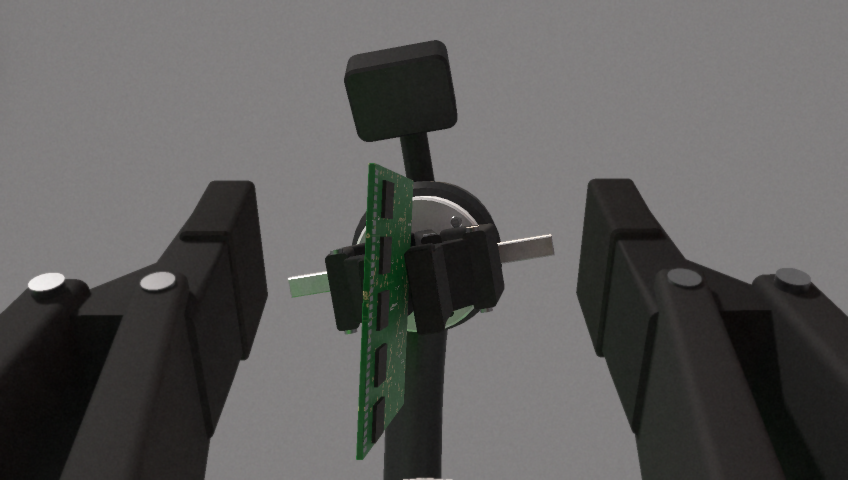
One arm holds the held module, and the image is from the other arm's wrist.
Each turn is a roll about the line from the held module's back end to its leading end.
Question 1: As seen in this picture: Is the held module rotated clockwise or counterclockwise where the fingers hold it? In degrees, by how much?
12° clockwise
